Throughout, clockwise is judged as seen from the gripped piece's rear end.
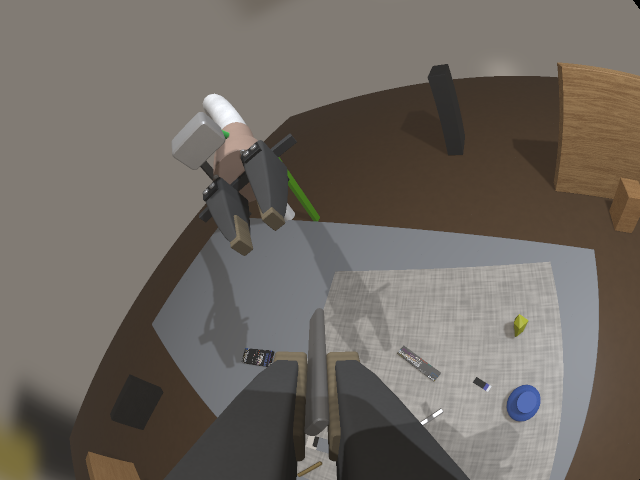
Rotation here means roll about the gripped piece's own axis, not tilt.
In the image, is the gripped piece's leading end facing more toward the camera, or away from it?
Away
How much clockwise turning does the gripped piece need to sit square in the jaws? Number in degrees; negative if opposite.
-26
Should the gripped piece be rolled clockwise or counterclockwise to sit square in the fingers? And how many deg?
Counterclockwise, 26°
